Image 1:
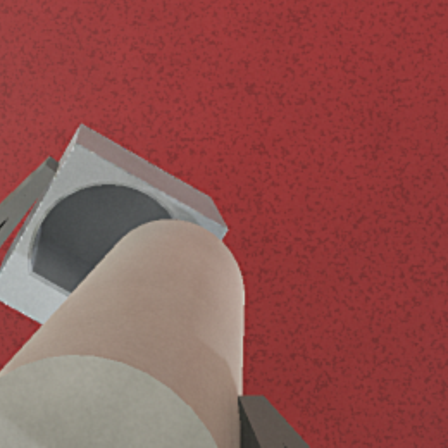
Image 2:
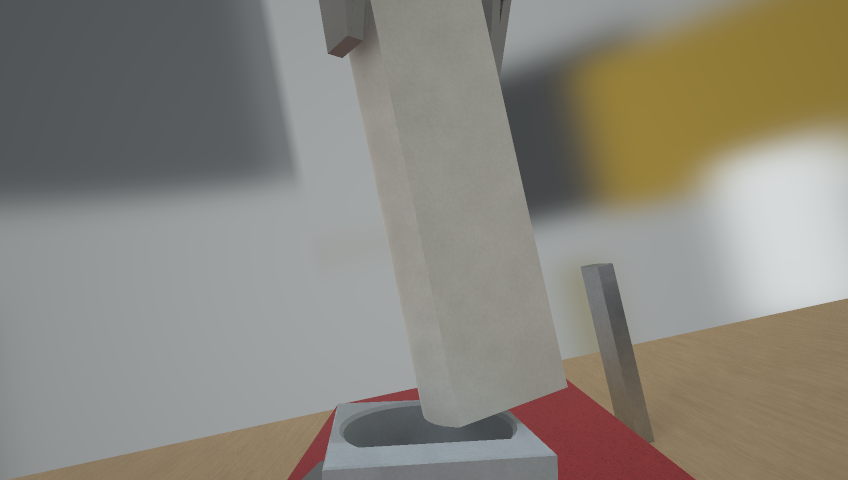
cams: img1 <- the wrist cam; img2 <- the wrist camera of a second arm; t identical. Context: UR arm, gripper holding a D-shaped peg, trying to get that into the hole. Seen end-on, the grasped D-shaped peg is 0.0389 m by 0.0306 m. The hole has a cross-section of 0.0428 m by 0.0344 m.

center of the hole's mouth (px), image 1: [108, 262]
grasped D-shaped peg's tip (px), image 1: [171, 292]
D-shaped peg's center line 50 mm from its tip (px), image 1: [148, 349]
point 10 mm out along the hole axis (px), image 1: [108, 273]
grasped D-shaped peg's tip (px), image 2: [494, 398]
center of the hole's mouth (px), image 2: [428, 424]
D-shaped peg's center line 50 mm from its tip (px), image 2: [454, 215]
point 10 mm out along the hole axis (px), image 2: [427, 384]
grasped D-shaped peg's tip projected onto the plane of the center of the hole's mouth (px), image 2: [494, 417]
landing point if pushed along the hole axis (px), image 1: [170, 285]

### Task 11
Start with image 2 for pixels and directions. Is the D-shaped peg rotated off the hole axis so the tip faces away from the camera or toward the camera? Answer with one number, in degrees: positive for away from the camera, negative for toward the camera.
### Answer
2.1

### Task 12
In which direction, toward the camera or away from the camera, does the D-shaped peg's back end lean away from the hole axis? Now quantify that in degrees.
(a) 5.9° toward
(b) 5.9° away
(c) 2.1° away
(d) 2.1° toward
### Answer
d

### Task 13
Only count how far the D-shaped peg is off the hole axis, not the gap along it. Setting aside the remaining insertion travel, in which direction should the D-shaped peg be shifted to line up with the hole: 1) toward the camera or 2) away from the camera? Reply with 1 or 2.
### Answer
1

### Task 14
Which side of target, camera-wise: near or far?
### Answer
Far.

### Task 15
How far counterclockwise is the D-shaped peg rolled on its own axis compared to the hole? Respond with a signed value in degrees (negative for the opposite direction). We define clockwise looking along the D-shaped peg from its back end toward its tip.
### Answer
15.1

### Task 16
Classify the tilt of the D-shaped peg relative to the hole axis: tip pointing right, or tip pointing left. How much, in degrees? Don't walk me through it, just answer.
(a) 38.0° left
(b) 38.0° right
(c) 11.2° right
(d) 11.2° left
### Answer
c

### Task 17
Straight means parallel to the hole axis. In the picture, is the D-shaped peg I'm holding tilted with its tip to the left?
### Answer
No

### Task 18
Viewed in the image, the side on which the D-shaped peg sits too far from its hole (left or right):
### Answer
Right

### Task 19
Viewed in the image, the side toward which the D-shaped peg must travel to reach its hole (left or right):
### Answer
Left
